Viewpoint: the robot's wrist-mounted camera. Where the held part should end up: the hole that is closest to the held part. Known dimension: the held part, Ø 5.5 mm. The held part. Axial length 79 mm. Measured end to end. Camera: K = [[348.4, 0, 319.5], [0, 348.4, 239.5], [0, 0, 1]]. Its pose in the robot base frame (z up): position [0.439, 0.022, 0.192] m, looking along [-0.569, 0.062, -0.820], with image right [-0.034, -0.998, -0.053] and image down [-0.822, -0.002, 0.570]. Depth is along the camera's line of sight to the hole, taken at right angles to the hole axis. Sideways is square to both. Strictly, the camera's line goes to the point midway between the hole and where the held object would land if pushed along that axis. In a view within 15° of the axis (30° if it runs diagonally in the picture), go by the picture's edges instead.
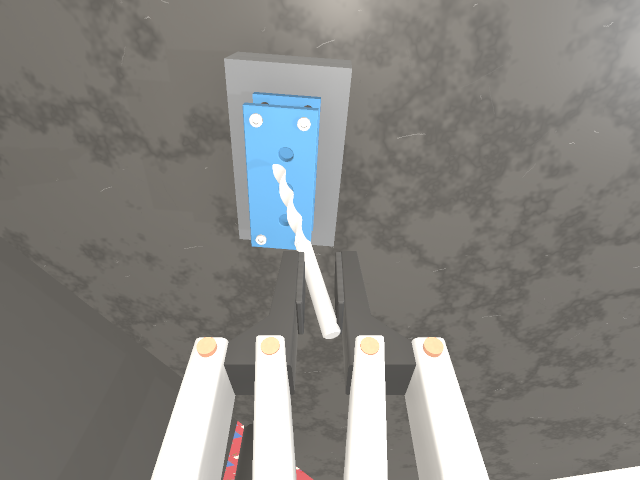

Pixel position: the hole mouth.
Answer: (285, 155)

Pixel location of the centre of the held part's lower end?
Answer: (278, 166)

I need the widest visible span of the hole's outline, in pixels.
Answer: 15 px

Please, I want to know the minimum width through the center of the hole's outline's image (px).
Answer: 14 px

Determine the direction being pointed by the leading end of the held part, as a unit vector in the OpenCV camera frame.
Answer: [-0.27, -0.75, 0.60]

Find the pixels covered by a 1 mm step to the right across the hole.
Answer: 2.3

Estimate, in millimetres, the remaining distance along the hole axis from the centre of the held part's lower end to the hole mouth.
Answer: 5.0 mm

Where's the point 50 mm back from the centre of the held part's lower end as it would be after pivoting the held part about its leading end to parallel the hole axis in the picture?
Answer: (253, 231)

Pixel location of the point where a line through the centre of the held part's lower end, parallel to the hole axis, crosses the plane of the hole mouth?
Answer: (279, 162)

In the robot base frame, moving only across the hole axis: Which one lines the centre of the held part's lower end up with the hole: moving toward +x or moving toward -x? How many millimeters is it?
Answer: +x, 3.3 mm

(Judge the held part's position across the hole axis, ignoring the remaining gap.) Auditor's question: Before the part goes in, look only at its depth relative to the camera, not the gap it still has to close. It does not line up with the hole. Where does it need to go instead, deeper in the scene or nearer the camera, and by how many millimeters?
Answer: Nearer the camera, 4.2 mm

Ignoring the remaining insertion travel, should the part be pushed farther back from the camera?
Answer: No.

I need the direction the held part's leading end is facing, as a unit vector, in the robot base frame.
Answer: [0.29, 0.31, -0.90]

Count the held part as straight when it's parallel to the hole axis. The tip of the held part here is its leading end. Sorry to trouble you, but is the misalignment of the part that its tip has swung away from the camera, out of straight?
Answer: No

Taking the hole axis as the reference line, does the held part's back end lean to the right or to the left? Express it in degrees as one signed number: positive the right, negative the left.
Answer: 24

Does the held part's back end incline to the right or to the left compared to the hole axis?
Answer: Right

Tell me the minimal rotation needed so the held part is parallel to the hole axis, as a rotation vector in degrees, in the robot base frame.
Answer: [-18, 17, 0]
